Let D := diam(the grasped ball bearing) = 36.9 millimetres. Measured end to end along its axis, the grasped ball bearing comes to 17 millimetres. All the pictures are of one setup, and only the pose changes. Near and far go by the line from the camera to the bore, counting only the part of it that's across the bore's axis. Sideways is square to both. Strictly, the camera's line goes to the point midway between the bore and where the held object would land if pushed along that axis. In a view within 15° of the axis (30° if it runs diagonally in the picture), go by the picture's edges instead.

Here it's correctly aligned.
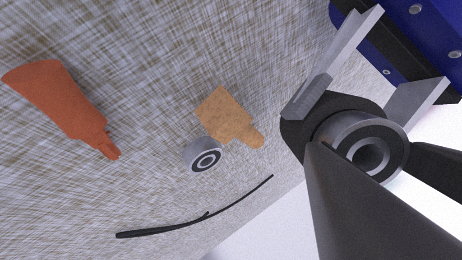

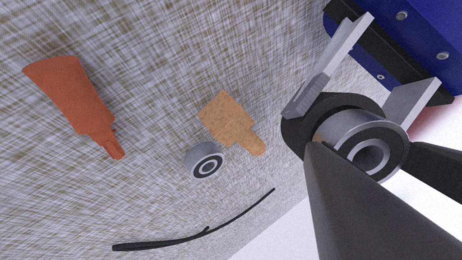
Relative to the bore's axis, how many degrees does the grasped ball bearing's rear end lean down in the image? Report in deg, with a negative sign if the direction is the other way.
9
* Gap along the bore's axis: 5.8 mm

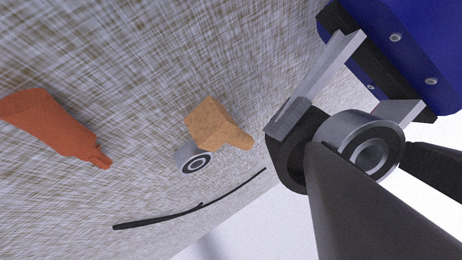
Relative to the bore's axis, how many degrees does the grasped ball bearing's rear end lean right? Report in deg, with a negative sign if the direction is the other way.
7
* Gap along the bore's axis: 4.3 mm

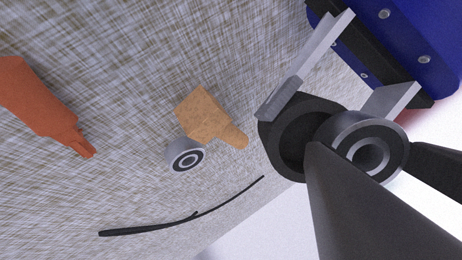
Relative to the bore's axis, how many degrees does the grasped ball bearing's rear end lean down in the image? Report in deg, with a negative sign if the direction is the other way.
0
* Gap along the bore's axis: 2.6 mm

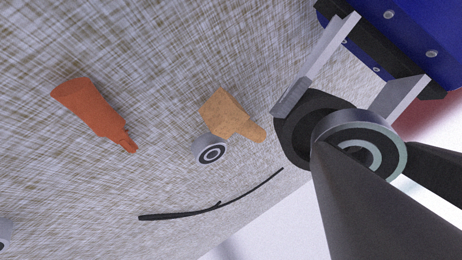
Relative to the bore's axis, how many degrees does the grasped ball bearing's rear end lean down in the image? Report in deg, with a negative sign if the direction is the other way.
16
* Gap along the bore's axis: 16.1 mm

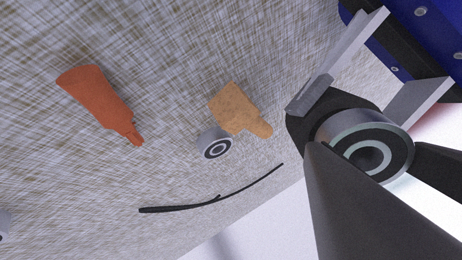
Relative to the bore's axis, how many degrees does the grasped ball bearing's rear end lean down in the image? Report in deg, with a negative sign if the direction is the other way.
7
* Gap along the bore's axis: 12.4 mm

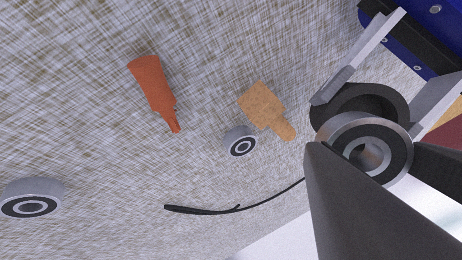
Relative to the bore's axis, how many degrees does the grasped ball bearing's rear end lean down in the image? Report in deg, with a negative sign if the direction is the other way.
0
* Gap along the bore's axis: 25.5 mm

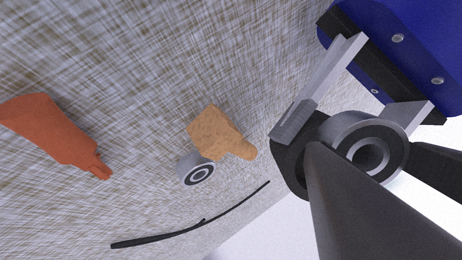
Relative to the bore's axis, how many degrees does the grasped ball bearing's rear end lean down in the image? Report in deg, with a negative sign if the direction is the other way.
0
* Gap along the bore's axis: 0.2 mm
